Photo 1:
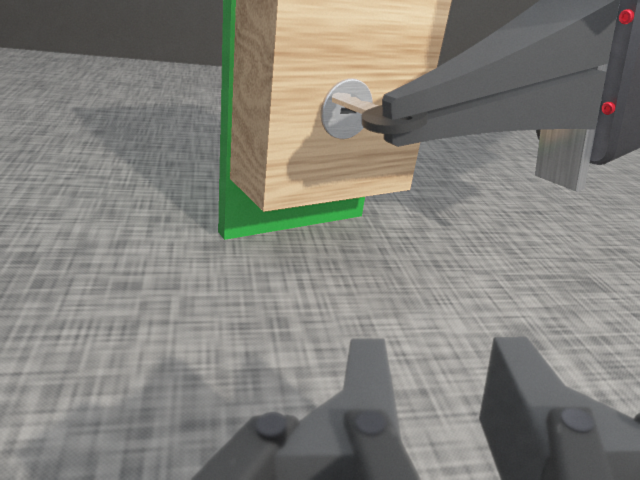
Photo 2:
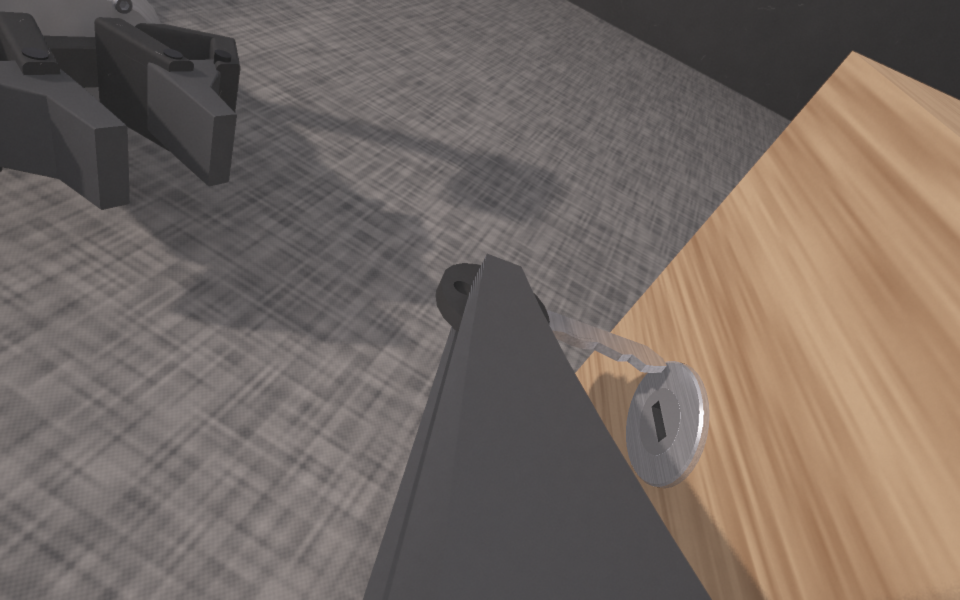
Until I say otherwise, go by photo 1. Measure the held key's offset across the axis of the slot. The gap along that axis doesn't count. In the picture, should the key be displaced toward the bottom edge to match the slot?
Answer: Yes
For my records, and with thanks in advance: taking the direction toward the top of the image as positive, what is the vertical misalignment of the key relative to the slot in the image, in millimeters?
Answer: +3 mm
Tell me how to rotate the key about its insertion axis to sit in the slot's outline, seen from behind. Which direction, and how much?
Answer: Clockwise, 13 degrees
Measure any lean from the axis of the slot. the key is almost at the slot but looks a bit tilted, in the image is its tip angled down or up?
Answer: its tip is angled down.
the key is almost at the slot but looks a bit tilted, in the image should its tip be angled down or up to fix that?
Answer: its tip should be angled up.
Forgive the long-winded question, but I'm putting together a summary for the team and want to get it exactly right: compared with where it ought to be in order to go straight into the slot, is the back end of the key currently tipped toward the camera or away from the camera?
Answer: Toward
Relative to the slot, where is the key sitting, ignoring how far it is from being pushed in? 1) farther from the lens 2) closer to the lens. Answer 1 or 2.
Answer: 2
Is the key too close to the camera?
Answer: Yes.
